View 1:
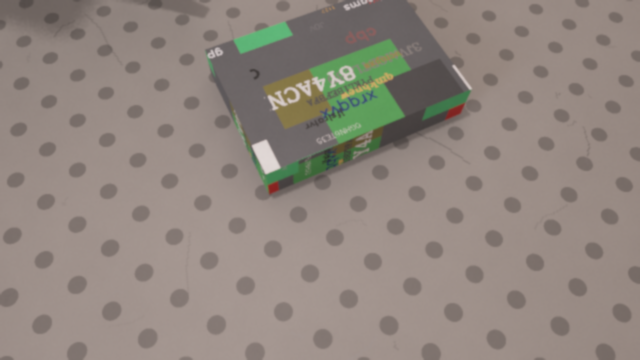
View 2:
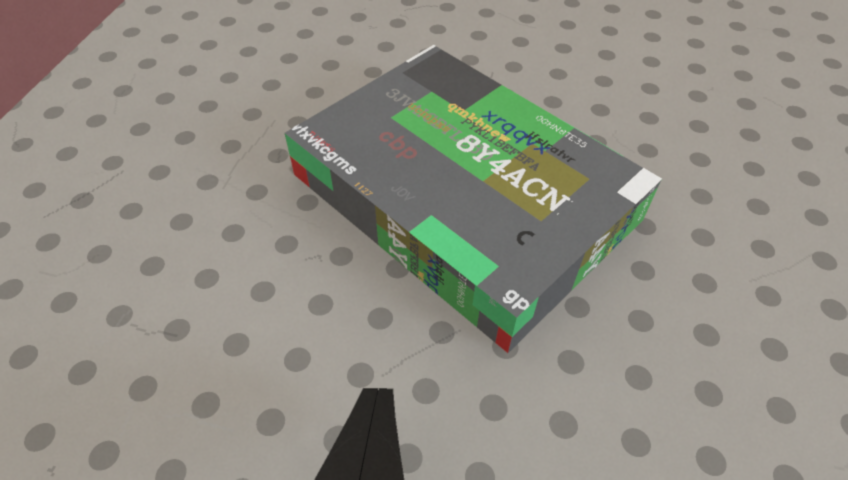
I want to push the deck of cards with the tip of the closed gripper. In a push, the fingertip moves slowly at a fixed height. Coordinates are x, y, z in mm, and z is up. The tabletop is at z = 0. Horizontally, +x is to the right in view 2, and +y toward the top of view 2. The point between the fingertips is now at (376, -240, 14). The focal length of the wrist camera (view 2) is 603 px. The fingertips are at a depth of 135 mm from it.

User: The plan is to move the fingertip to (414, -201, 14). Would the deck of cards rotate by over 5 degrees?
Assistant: Yes.
